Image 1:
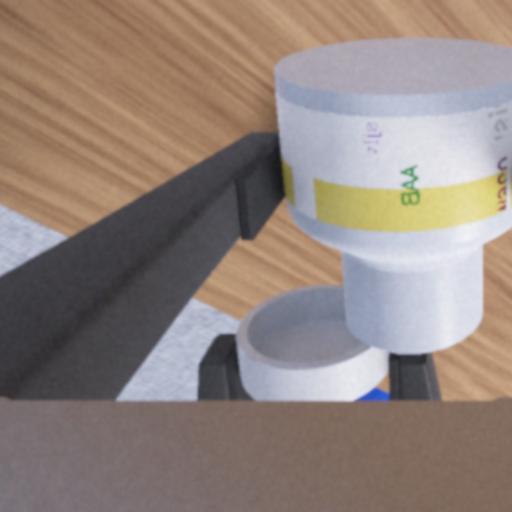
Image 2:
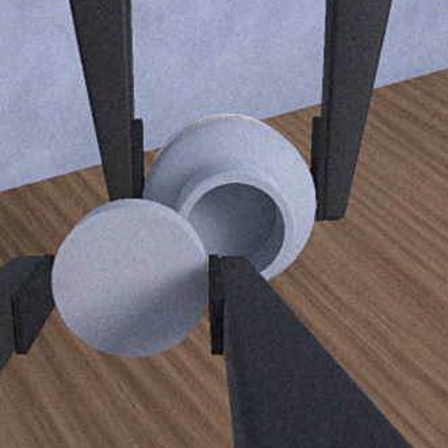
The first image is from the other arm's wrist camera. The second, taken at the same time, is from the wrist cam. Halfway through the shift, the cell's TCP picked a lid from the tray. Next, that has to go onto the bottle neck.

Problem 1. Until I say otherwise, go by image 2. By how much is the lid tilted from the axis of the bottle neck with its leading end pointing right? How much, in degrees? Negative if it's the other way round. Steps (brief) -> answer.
Leading end at [134, 271]
10 mm back along its center line: [130, 283]
If it were straight, that would be at [130, 283]
The difference has a component of 0.0 px left
At about 4.16 px/mm, that's 0.0 / 4.16 = 0.0 mm
Its tail end leans asin(0.0 / 10) = 0° that way
Answer: 0

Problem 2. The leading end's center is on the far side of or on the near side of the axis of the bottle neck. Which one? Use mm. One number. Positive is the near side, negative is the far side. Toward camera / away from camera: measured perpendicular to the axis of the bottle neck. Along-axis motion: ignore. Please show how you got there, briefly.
Image 2: leading end at [134, 271], bottle neck at [234, 232]
Image 1: leading end at [314, 322], bottle neck at [414, 314]
Let g be the gap along the axis, d the offset away from image 2's camera, and s the offset to the right in image 2
s ≈ -25.5 mm
In image 2 it looks 3.2 mm out along the axis: 0.25 g + 0.92 d + 0.29 s = 3.2
In image 1 it looks 0.6 mm out along the axis: 0.84 g - 0.54 d + 0.03 s = 0.6
Solving: g = 7.7 mm, d = 9.4 mm
Answer: -9.4

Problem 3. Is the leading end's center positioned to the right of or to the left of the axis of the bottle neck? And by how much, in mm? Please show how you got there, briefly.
Leading end at [134, 271], bottle neck at [234, 232]
Gap along the axis ≈ 7.5 mm
Pushed straight on, it lands at [136, 262]
Its miss has a component of 96.5 px left
Scale that way ≈ 3.79 px/mm
Offset = 96.5 / 3.79 = 25.5 mm
Answer: Left, 25.5 mm
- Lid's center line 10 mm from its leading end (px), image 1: [317, 356]
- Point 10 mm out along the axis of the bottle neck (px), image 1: [416, 350]
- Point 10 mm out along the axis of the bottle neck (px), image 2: [237, 242]
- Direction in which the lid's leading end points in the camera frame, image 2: [0.02, -0.30, 0.96]
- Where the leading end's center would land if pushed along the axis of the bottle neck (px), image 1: [312, 295]

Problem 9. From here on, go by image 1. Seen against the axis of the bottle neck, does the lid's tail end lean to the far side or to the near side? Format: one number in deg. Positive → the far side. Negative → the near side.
0
